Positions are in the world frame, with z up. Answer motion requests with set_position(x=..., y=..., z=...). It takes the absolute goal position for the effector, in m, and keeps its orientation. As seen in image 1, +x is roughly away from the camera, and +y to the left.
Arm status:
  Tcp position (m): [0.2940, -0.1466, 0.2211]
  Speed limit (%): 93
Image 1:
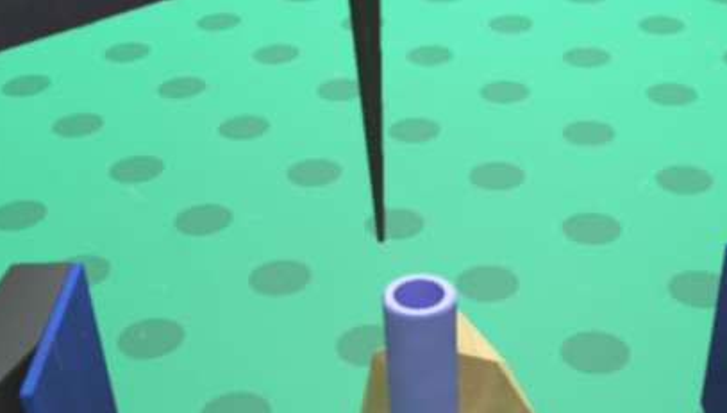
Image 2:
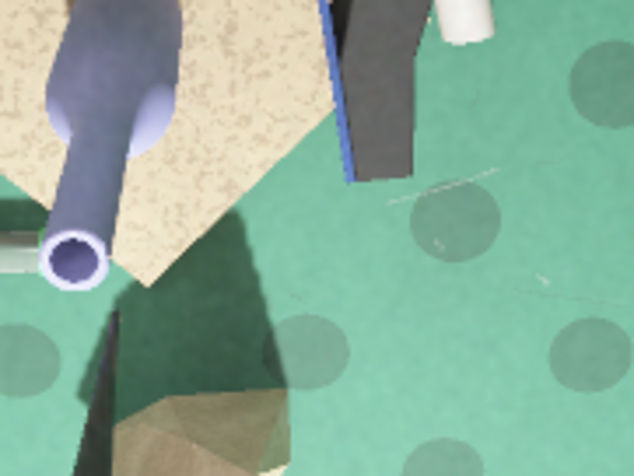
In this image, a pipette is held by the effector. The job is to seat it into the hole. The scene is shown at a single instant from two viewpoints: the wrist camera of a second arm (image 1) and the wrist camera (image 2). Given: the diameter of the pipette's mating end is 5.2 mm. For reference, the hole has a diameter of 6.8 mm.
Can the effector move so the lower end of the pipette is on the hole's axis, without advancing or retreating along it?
set_position(x=0.2872, y=-0.1517, z=0.2211)
